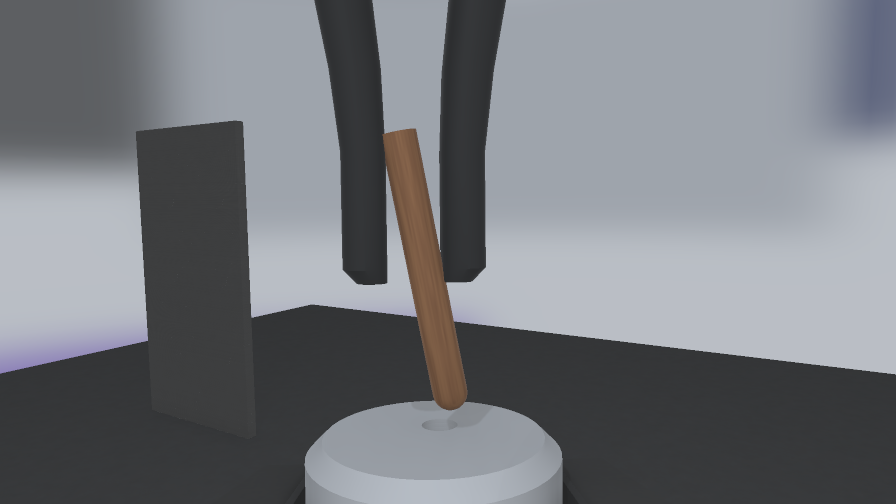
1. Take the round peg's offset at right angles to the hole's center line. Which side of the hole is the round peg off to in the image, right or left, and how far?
Right, 2 mm
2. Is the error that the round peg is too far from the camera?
No
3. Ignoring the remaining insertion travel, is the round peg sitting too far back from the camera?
No.
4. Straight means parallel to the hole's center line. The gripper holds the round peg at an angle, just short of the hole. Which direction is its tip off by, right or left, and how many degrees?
Right, 10 degrees
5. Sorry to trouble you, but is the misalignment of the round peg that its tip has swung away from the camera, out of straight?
Yes
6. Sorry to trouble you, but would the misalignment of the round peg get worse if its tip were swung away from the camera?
Yes
